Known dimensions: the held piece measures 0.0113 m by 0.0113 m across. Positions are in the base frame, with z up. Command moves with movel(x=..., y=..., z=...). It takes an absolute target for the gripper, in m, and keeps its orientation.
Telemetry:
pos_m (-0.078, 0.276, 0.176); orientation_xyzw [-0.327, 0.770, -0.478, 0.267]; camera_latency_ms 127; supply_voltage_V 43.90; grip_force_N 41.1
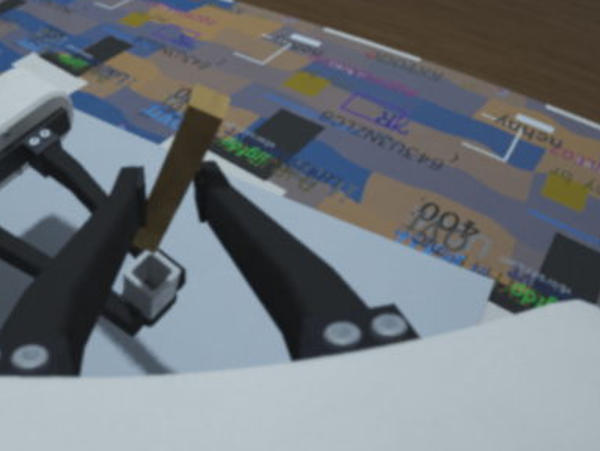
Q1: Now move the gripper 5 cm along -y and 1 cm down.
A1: movel(x=-0.078, y=0.226, z=0.166)
